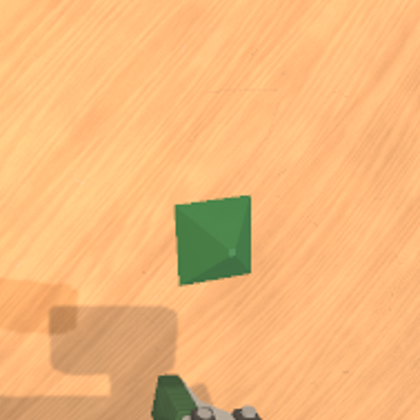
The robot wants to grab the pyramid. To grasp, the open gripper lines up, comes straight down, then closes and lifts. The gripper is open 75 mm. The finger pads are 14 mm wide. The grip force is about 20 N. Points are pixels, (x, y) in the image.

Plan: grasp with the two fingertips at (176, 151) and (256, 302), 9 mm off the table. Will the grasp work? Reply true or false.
false
